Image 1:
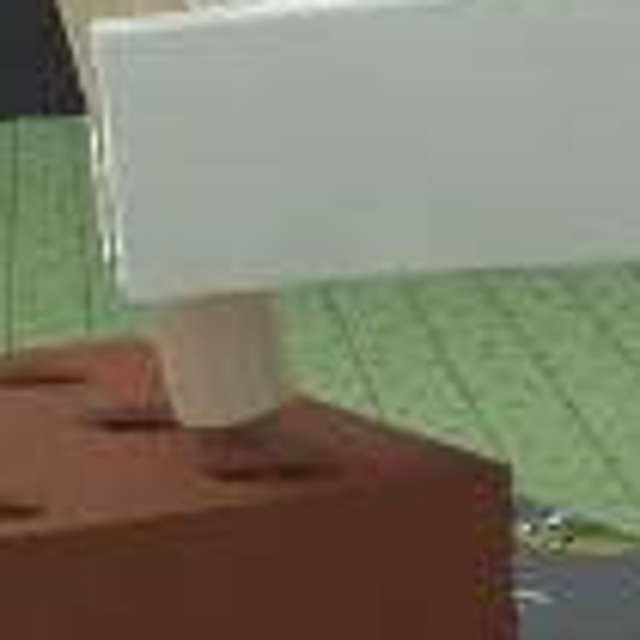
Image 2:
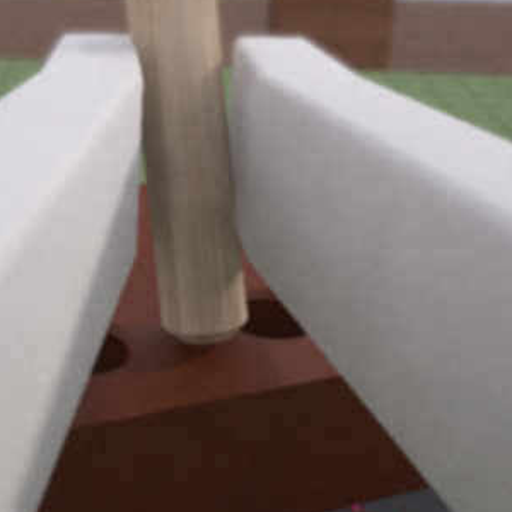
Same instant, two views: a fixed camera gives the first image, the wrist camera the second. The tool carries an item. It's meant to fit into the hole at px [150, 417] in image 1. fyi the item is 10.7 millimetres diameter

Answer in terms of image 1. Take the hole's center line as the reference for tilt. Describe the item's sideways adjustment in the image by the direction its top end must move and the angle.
Right, 12°

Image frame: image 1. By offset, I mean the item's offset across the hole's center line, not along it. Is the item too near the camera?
Yes

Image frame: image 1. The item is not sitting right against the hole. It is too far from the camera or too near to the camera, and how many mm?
Too near to the camera, by 9 mm.

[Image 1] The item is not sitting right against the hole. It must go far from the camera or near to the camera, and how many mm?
Far from the camera, by 9 mm.

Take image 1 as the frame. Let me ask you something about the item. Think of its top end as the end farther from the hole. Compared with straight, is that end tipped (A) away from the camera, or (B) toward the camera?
B

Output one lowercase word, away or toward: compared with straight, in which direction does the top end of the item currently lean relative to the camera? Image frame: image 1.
toward

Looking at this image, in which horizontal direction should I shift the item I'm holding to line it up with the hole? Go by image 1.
To the left.
